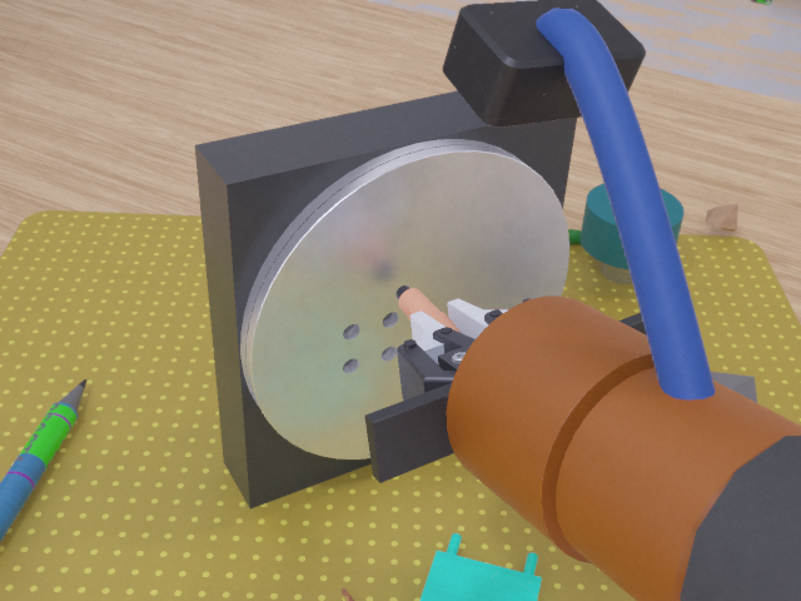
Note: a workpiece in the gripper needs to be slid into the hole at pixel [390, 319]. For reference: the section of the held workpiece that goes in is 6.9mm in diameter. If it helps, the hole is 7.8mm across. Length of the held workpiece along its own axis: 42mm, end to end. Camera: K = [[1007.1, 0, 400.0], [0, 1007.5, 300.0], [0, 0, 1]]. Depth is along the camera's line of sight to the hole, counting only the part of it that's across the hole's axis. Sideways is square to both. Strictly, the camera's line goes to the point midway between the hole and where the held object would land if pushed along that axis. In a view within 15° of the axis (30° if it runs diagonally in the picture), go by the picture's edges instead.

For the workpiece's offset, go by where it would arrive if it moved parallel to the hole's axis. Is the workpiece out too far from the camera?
No

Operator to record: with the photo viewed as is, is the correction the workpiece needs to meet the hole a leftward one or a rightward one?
Leftward

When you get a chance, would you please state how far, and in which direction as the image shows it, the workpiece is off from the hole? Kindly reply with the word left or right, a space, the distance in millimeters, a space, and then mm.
right 11.5 mm

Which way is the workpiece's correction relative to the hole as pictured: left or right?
Left
